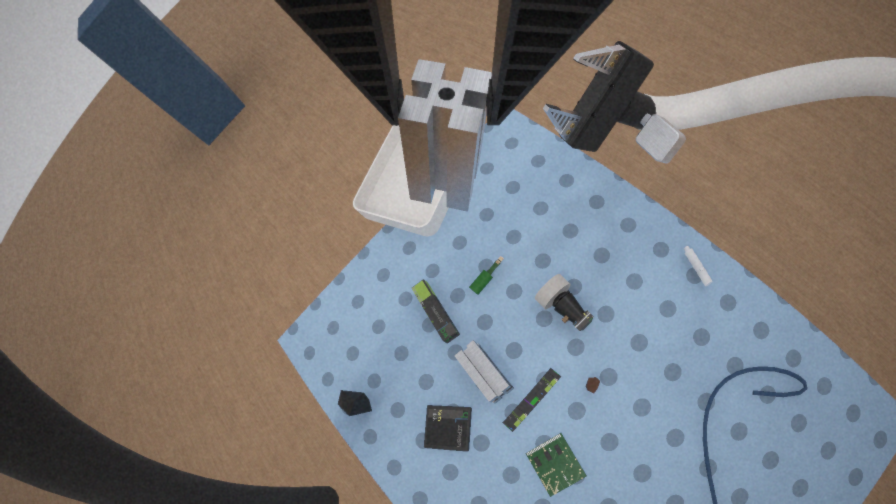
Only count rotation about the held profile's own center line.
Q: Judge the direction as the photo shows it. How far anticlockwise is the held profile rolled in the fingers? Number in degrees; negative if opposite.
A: -13

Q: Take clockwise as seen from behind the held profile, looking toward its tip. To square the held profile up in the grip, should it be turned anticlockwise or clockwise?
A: anticlockwise

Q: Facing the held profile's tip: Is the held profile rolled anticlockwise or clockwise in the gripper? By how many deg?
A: anticlockwise, 13°

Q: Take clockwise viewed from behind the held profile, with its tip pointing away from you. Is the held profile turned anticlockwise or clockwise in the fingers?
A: clockwise
